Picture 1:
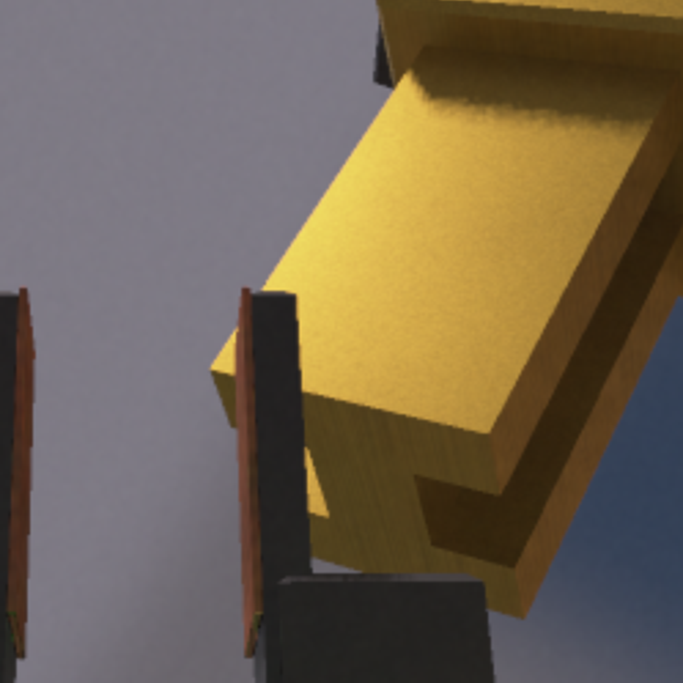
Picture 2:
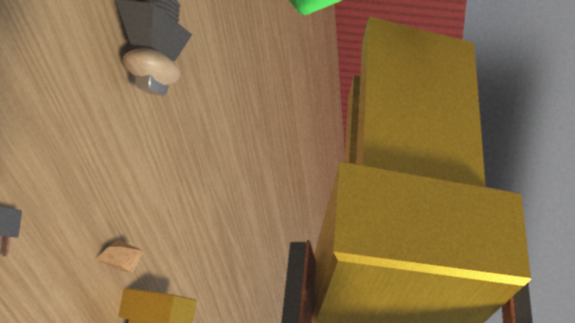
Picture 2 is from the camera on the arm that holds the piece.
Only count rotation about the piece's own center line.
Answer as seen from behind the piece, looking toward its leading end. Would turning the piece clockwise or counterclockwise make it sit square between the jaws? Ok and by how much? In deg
counterclockwise, 16°
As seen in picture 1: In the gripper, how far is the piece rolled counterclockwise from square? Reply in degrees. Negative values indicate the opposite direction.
+16
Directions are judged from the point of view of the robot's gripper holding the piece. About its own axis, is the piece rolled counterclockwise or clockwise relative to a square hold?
clockwise
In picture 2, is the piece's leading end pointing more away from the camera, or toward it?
away
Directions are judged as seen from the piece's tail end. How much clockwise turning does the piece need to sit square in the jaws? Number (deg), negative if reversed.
-16
